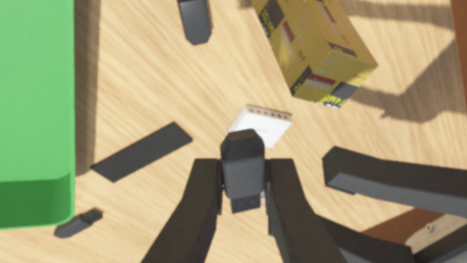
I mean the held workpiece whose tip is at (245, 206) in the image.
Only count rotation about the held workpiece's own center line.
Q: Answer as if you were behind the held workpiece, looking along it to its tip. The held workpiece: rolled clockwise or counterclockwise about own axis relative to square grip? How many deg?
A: 13 degrees counterclockwise
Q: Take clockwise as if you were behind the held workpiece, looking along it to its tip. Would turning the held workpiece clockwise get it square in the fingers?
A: Yes
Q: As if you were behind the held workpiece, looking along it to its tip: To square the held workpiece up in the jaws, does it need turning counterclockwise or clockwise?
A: Clockwise
